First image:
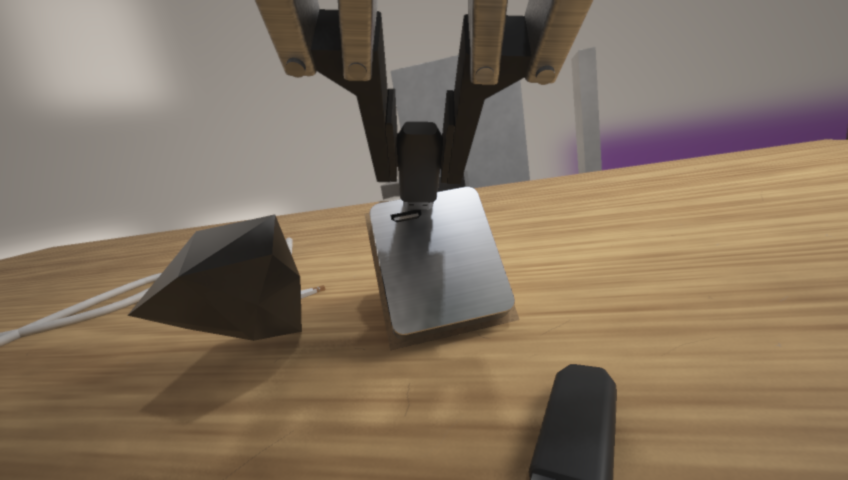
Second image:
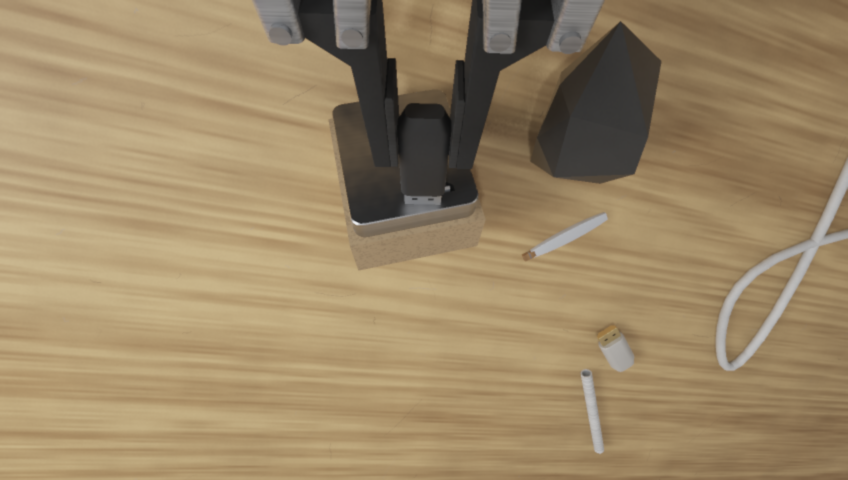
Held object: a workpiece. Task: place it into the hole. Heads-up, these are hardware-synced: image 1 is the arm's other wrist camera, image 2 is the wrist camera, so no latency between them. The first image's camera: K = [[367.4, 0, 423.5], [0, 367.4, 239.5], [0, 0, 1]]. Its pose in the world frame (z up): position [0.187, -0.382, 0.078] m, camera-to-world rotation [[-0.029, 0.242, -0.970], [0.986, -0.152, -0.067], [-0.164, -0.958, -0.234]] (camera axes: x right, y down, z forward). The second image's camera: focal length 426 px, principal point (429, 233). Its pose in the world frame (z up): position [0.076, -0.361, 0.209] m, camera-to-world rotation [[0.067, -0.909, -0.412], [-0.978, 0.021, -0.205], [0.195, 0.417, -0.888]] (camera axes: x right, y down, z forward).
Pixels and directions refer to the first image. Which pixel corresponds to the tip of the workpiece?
(418, 205)

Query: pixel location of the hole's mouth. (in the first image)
(406, 216)

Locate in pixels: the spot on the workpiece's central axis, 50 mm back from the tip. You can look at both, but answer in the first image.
(420, 129)

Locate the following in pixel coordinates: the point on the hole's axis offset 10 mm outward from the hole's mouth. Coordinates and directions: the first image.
(406, 204)

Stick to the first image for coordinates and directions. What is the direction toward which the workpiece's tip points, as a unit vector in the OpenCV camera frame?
[-0.03, 0.43, 0.90]

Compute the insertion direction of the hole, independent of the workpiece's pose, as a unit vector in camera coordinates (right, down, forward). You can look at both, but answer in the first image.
[-0.03, 0.43, 0.90]

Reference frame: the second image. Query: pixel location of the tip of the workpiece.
(422, 199)

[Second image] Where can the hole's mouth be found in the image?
(436, 189)

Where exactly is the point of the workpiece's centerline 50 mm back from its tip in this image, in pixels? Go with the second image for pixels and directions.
(424, 112)

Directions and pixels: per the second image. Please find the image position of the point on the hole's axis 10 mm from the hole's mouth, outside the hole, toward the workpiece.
(437, 175)

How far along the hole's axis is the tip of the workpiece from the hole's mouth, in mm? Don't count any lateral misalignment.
0.5 mm

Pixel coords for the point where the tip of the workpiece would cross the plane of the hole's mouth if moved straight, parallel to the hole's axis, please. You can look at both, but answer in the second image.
(422, 200)

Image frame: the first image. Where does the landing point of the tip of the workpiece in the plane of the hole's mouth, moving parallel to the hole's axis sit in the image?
(418, 206)

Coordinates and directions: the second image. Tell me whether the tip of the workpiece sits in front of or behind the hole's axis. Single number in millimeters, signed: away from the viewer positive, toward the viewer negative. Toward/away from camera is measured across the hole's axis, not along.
-5.6

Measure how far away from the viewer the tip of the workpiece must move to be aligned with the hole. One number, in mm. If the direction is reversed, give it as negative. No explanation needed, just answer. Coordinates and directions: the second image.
+5.6

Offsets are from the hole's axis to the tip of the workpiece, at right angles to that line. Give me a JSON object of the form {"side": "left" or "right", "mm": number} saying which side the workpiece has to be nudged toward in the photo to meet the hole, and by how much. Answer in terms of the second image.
{"side": "right", "mm": 5.2}

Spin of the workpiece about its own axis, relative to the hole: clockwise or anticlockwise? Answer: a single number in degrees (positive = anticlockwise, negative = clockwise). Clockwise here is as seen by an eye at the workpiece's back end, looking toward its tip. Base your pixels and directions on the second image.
-14
